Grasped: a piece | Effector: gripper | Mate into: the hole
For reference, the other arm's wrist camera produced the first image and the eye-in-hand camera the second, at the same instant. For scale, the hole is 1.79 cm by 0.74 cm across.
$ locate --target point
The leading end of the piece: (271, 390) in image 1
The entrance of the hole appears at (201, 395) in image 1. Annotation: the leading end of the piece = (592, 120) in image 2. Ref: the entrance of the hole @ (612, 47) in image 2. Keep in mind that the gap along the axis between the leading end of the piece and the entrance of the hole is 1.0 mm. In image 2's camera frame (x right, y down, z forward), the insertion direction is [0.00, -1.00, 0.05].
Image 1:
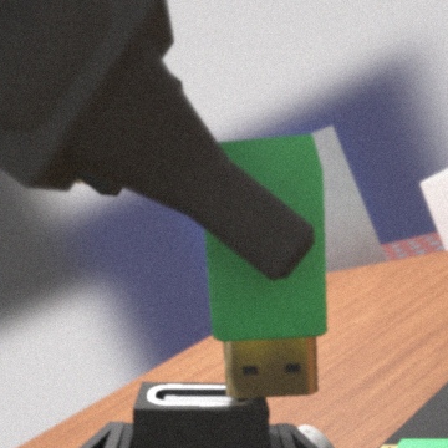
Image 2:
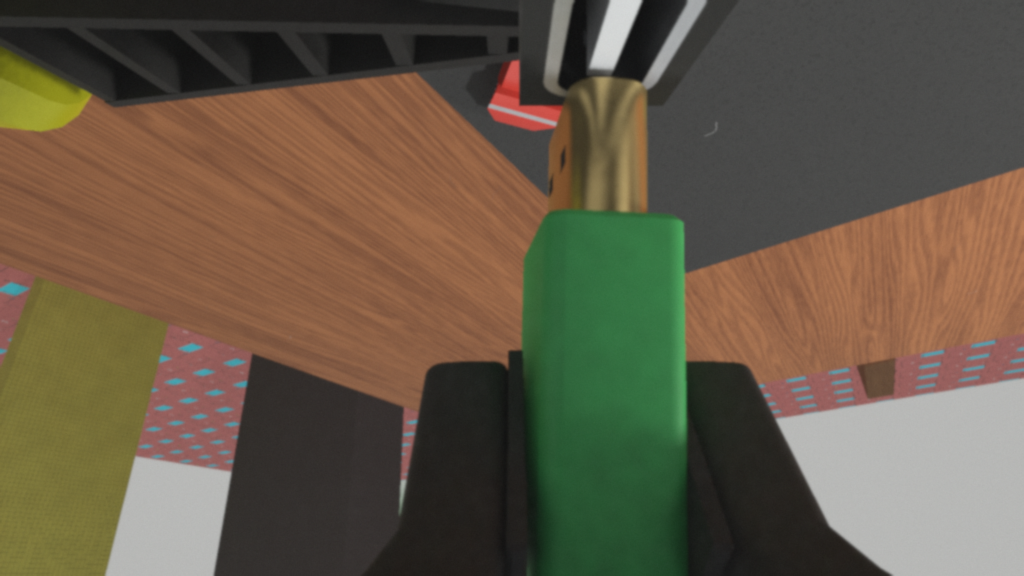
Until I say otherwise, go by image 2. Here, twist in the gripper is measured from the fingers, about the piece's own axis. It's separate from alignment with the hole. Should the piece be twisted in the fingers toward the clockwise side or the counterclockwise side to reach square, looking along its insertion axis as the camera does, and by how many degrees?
the counterclockwise side, 4 degrees
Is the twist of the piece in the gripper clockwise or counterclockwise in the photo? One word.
clockwise
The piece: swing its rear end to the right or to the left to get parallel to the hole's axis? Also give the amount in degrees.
1° right
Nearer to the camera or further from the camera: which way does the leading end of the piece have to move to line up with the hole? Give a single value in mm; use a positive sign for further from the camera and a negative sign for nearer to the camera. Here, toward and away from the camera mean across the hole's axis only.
-13.2
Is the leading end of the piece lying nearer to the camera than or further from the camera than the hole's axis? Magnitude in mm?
13.2 mm further
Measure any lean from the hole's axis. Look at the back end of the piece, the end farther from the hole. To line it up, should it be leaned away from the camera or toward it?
Away
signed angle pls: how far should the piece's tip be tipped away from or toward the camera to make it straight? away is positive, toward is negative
-6°
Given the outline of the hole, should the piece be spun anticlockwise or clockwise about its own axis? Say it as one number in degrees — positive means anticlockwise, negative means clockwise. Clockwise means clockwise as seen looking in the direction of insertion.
4
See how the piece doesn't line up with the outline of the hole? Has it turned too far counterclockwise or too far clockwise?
clockwise
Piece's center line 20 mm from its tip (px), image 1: (266, 287)
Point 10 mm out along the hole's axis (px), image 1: (202, 344)
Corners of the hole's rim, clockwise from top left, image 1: (156, 387), (247, 388), (250, 403), (152, 401)
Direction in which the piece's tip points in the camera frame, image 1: [0.07, 0.97, 0.21]
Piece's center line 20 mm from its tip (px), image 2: (590, 325)
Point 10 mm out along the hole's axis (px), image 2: (613, 180)
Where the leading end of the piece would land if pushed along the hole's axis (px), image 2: (592, 110)
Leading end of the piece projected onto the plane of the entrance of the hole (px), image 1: (271, 395)
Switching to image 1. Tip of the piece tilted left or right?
Right
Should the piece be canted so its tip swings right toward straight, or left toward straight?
Left
